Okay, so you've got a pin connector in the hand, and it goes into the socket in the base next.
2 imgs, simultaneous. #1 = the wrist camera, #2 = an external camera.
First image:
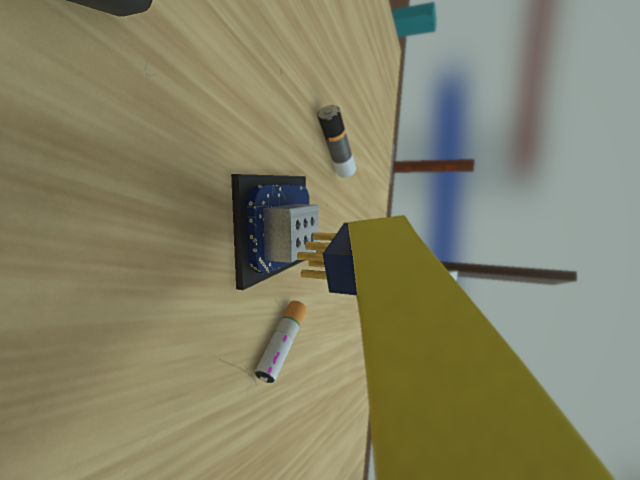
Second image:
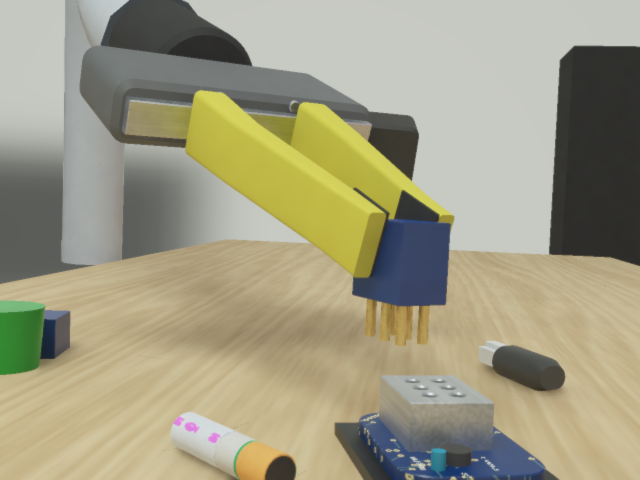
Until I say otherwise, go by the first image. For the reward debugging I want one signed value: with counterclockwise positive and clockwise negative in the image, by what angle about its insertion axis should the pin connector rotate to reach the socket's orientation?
-20°
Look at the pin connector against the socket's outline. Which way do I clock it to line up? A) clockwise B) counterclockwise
A
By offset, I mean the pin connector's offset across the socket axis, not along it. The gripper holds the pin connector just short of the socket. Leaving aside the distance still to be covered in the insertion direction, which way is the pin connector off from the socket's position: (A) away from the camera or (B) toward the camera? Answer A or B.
B
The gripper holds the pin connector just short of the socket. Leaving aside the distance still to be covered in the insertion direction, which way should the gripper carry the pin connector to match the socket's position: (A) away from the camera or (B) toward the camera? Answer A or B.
A
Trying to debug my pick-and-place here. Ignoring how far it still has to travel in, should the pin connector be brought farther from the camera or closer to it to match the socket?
Farther
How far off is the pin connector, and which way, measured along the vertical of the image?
10 mm toward the bottom
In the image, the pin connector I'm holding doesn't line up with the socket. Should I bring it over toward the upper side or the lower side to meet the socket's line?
upper
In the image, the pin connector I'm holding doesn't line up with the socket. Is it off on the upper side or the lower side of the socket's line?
lower
